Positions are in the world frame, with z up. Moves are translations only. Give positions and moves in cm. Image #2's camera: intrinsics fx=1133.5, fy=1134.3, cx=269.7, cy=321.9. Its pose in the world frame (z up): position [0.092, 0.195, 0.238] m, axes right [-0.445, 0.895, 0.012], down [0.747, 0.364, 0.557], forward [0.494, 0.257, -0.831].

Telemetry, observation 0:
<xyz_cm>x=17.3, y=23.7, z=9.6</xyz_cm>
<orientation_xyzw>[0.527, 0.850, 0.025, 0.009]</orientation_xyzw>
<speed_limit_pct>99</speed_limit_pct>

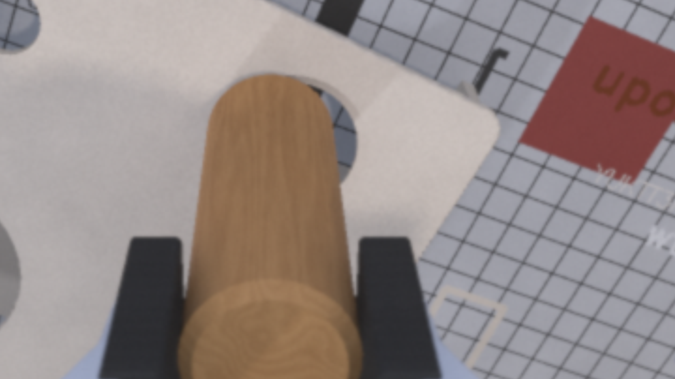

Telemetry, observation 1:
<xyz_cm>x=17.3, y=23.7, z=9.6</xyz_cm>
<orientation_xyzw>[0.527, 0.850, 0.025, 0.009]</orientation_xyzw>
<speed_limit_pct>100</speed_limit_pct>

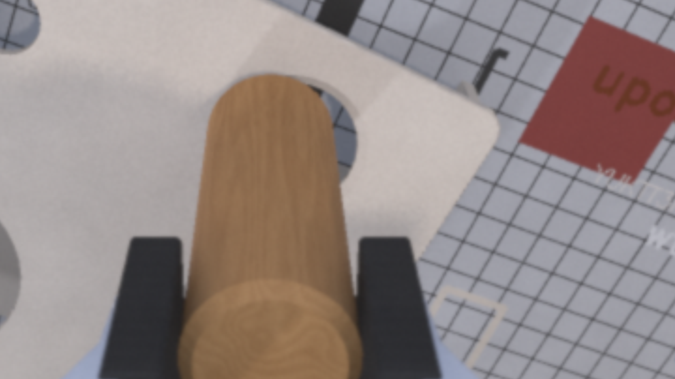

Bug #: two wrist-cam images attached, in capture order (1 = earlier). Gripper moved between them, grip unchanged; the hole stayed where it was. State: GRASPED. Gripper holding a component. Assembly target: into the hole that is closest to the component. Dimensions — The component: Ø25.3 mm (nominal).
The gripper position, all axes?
x=17.3, y=23.7, z=9.6
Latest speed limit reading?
100%
